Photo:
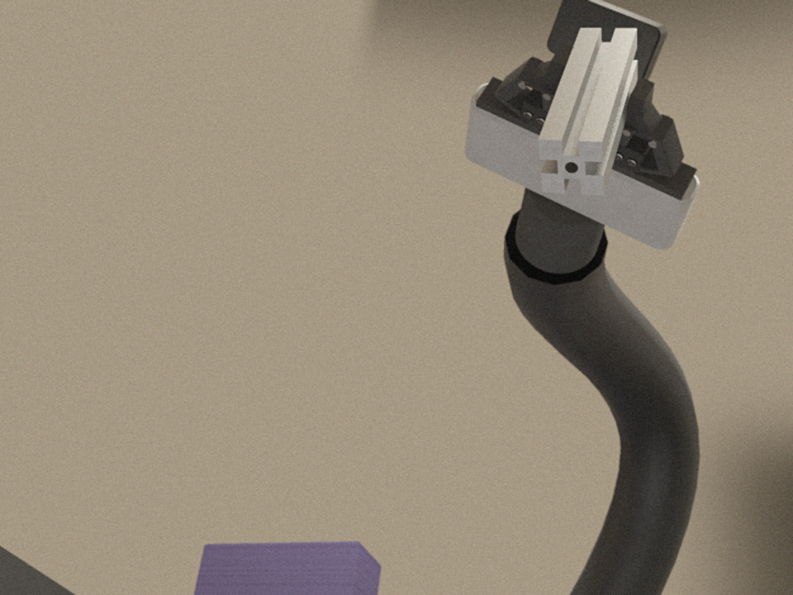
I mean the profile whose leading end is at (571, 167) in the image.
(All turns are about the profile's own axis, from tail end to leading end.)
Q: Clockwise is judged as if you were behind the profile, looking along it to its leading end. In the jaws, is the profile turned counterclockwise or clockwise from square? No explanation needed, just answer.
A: Clockwise

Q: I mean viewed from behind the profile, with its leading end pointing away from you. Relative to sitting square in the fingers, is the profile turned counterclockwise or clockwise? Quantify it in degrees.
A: 20° clockwise

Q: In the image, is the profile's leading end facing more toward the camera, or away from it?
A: Toward

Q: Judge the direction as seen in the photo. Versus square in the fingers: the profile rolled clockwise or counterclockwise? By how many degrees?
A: 20° counterclockwise
